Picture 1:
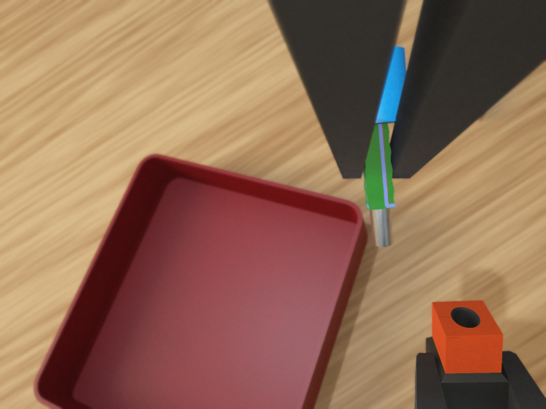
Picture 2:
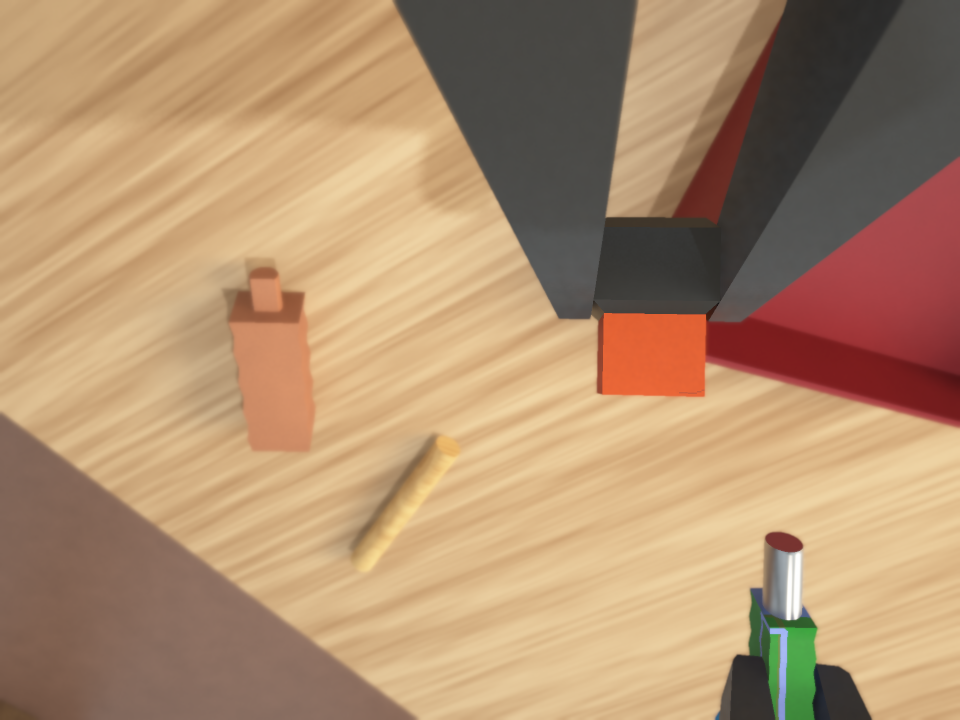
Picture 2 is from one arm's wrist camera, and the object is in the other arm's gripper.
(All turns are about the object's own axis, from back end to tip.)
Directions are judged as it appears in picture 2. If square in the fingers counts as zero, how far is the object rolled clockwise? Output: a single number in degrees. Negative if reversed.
-1
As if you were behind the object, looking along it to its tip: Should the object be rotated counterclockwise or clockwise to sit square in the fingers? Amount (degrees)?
Counterclockwise, 1 degree
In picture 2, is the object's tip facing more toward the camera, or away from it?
Toward
